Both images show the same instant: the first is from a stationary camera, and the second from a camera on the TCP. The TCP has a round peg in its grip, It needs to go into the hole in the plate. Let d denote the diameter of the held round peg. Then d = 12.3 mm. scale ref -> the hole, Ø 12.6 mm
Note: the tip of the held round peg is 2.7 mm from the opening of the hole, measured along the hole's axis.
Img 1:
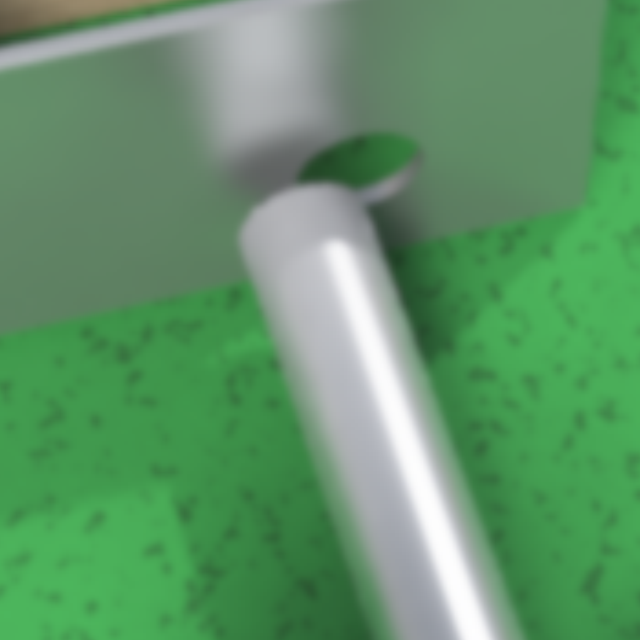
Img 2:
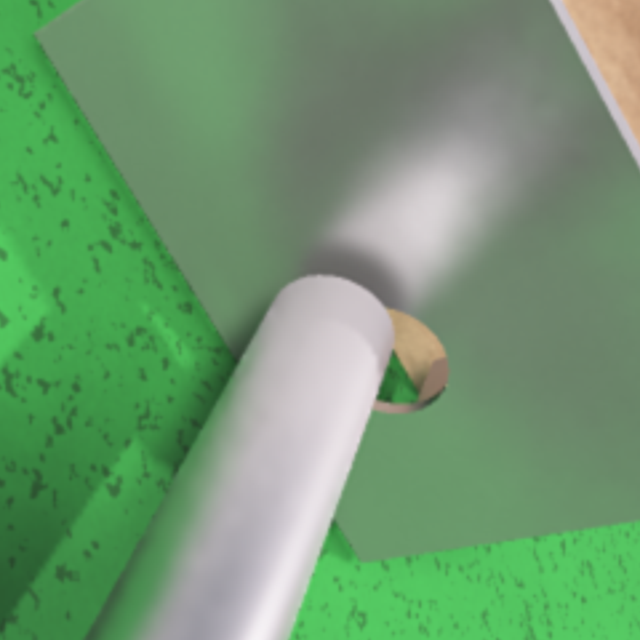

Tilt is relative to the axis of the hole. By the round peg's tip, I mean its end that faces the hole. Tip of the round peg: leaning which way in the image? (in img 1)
Left

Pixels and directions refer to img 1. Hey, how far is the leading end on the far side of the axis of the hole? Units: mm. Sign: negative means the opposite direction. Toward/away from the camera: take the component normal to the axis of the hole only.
0.5

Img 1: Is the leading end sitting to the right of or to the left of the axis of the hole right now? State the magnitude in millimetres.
6.7 mm left

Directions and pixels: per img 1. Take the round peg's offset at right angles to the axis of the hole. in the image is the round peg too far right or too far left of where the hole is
too far left
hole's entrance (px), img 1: (359, 170)
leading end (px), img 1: (299, 217)
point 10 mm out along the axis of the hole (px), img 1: (385, 259)
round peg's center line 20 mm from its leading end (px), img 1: (362, 395)
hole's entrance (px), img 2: (384, 361)
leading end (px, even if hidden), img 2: (332, 324)
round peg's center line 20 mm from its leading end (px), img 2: (274, 452)
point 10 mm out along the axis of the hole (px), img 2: (357, 417)
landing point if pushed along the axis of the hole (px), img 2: (340, 311)
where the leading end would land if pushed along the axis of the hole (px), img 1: (292, 193)
